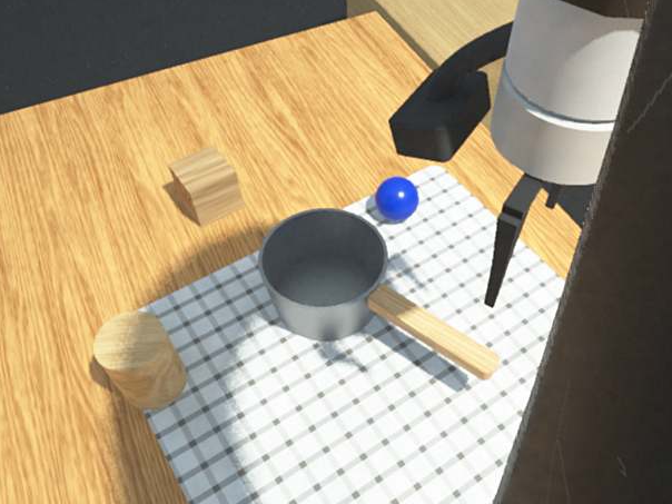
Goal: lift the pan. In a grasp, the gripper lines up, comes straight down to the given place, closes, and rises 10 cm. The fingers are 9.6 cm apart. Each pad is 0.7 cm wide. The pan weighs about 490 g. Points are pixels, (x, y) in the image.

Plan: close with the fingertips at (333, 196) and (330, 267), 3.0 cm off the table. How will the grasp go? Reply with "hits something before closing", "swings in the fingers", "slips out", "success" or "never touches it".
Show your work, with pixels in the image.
Way in: clear.
The fingers overlap it by 3.6 cm from their tips.
Width at the pads: 0.7 cm
Once gripped, the pads press on it head-on.
Weight: about 490 g
Center of mass: (332, 285), 6.1 cm horizontally from the middle of where it's gripped
The pads can hold that.
Answer: success
